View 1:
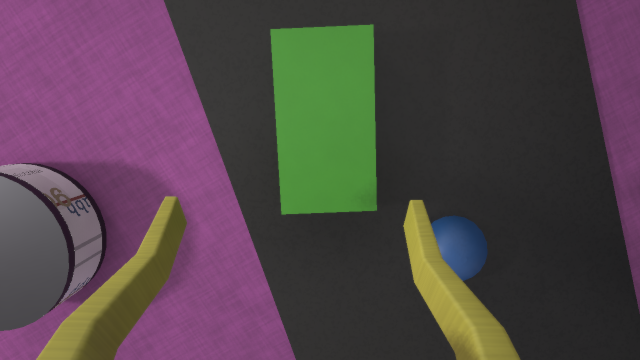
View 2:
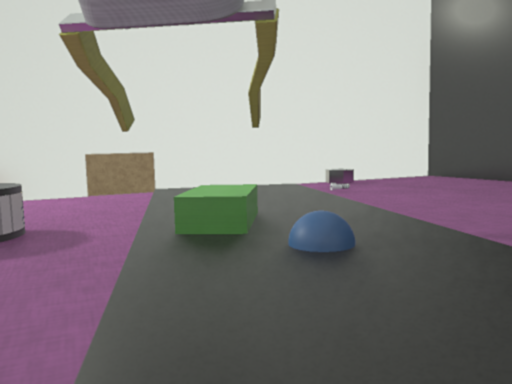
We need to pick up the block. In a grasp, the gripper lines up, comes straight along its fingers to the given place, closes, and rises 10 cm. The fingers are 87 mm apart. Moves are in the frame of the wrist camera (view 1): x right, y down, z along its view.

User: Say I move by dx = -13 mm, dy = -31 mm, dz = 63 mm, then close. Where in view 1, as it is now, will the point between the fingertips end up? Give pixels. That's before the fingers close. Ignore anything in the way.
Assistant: (279, 145)

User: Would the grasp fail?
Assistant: Yes.

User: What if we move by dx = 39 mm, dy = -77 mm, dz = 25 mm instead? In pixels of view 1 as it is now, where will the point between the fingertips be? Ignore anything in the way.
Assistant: (385, 37)

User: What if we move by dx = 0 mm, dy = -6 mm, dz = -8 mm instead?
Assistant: (293, 198)

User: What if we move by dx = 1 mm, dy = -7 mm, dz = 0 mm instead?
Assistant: (298, 194)

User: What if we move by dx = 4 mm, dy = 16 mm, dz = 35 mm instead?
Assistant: (308, 239)

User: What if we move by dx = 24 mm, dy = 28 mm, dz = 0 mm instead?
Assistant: (357, 283)

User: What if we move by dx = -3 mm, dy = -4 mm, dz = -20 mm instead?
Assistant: (282, 206)

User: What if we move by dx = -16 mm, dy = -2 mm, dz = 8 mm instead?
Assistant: (257, 205)
